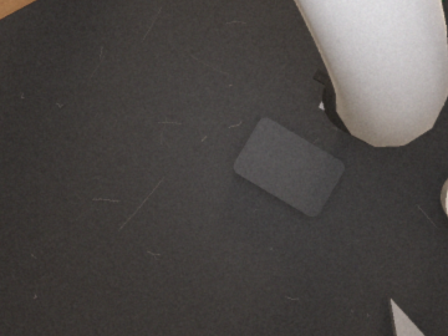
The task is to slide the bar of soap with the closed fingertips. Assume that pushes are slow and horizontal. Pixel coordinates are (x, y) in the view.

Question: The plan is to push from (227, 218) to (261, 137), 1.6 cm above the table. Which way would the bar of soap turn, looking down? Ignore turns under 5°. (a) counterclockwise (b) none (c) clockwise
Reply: c
